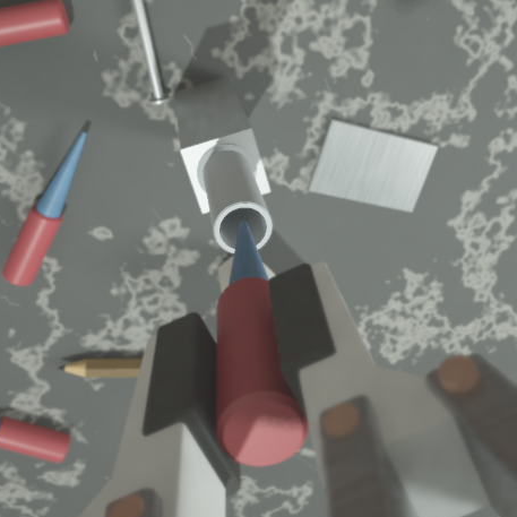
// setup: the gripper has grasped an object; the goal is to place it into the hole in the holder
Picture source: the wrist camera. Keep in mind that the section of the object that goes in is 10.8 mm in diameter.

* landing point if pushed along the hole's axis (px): (239, 211)
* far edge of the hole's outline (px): (249, 248)
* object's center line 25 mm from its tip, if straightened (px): (257, 272)

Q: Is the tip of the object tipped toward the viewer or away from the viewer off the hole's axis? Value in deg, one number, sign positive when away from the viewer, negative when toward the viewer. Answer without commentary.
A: 4

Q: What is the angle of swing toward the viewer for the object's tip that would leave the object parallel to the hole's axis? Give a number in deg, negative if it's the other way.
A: 4
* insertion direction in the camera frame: [-0.20, -0.36, 0.91]
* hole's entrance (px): (243, 228)

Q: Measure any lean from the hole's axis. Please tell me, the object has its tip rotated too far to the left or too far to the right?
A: Too far to the right.

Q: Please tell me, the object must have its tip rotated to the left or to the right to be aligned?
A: To the left.

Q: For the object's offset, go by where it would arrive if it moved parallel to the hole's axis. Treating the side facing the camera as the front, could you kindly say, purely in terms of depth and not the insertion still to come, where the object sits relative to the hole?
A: In front of it

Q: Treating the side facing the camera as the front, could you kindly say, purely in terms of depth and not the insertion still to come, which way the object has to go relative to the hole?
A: Toward the back
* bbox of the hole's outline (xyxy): [219, 207, 266, 249]
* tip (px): (243, 224)
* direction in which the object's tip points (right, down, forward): [-0.11, -0.32, 0.94]
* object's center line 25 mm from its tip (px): (247, 268)
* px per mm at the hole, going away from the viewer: 3.1
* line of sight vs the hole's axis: 29°
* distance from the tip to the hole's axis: 5.7 mm
